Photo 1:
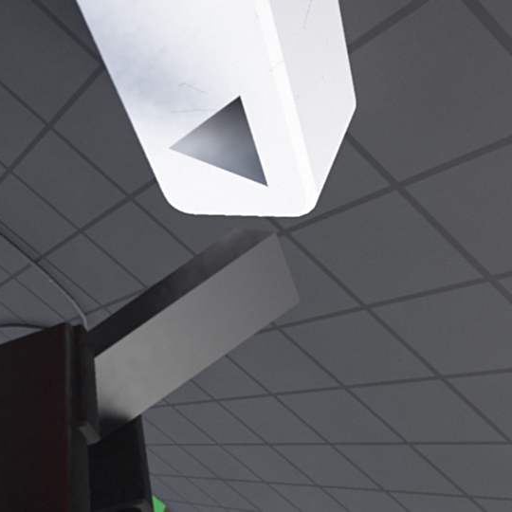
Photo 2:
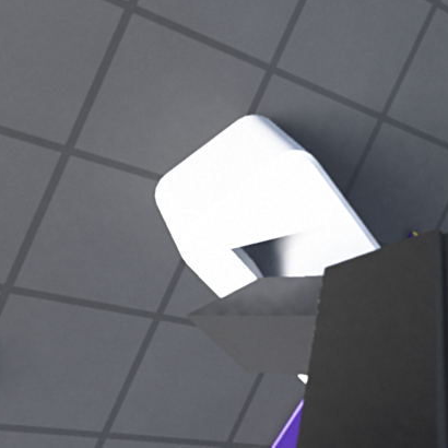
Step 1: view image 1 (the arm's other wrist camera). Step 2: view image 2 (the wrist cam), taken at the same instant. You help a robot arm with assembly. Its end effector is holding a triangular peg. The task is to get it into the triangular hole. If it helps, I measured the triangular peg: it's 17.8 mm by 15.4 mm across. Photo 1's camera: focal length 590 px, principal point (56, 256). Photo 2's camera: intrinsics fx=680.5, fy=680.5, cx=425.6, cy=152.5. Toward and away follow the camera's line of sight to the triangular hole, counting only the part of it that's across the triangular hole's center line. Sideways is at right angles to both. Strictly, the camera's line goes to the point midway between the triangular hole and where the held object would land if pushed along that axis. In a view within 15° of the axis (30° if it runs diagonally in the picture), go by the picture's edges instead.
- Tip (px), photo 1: (269, 253)
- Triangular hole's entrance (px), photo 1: (224, 145)
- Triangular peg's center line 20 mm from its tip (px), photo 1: (175, 319)
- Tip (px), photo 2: (231, 321)
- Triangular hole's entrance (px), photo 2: (281, 261)
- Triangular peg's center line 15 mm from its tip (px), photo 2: (287, 321)
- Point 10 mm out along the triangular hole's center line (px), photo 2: (296, 282)
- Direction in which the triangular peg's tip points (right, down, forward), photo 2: [-0.82, 0.13, 0.56]
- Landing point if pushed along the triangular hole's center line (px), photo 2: (207, 275)
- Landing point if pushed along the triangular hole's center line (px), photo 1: (302, 180)

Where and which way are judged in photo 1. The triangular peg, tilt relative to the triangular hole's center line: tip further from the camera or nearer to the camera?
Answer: Nearer

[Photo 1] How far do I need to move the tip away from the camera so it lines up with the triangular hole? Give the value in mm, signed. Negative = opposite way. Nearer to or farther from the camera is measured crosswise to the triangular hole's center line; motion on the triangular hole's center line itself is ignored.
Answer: 0

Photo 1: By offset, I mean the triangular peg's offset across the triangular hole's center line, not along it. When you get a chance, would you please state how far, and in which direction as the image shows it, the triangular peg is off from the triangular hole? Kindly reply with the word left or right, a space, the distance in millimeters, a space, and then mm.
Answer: right 16 mm

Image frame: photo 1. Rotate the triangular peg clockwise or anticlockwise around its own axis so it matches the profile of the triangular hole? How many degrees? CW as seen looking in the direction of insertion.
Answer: 0 degrees

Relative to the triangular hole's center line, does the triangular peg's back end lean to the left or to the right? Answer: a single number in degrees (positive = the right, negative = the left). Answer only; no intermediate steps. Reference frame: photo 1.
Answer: -27

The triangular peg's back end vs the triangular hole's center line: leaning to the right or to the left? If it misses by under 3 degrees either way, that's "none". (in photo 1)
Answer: Left

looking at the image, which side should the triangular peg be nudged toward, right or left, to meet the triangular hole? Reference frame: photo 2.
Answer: right

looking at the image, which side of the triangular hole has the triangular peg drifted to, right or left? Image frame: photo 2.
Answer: left
